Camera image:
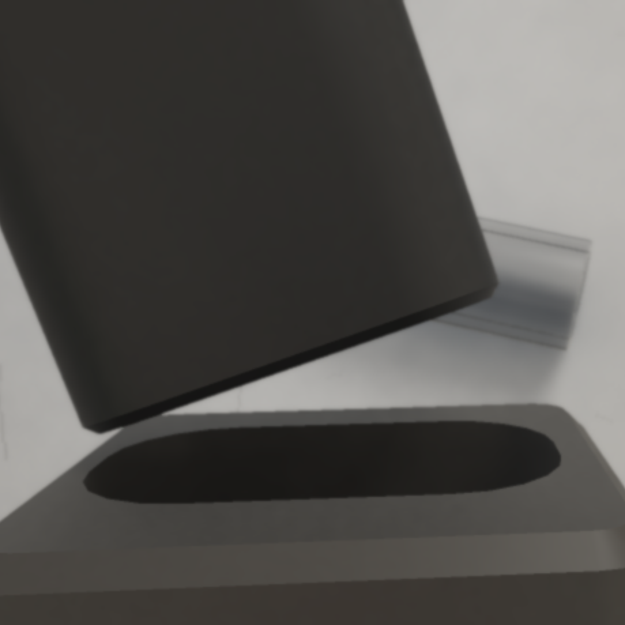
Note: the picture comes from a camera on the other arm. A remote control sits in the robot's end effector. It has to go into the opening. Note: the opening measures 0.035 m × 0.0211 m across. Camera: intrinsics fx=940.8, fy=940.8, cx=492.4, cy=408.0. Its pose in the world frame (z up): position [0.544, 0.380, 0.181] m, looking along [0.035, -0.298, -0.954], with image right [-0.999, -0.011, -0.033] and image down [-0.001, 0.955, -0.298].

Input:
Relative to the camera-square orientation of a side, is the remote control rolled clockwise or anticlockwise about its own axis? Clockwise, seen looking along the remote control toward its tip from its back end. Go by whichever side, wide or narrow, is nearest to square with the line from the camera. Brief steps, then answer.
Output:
Across its tip, its midline runs from (112, 428) to (490, 296)
Square to the camera, that would run from (105, 431) to (487, 297)
So it's rolled about 8° clockwise
Answer: Clockwise

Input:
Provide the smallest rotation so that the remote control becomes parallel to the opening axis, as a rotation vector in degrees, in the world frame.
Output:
[-4, -9, -16]

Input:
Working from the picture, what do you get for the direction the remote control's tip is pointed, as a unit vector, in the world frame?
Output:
[-0.32, 0.85, -0.42]

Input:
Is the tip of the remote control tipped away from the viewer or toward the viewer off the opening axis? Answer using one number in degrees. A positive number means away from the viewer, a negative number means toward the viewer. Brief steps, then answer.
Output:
If it were straight, the remote control would be seen about 80° from end-on
It's seen about 89° from end-on
Its back end leans 89 - 80 = 9° away from the viewer, so its tip points toward the viewer
Answer: -9

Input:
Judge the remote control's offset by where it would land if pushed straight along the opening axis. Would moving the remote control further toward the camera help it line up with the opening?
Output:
Yes

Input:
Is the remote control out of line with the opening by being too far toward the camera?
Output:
No

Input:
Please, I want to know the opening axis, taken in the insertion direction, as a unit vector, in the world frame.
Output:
[-0.01, 0.87, -0.50]

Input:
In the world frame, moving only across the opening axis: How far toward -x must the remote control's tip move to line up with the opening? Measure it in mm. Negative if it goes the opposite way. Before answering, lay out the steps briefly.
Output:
Move to the right ≈ 1.8 mm, along [-0.97, -0.12, -0.19]
Move away from the viewer ≈ -5.1 mm, along [0.22, -0.49, -0.84]
x: 1.8 × -0.97 + -5.1 × 0.22 = -2.9 mm
Answer: 2.9

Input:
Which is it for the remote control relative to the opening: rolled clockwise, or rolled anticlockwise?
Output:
Anticlockwise

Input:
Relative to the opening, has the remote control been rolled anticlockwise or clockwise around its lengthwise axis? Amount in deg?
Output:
Anticlockwise, 2°

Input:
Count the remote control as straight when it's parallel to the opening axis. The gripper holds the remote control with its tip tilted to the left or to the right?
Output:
The tip is tilted to the right.

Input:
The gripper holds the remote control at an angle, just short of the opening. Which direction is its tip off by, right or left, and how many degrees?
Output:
Right, 17 degrees

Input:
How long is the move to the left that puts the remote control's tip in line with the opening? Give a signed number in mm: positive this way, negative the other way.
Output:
-1.8

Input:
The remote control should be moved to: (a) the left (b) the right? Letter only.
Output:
b

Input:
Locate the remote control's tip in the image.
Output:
(302, 362)

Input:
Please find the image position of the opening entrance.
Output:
(331, 456)

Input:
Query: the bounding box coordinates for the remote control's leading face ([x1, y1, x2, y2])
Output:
[100, 296, 490, 433]

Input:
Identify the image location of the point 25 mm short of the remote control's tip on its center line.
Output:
(187, 54)

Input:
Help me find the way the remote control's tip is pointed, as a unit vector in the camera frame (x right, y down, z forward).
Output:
[0.33, 0.94, 0.13]

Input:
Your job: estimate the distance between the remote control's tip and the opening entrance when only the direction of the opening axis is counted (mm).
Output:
6.6 mm

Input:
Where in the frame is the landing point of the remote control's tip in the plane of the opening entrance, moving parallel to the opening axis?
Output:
(307, 441)
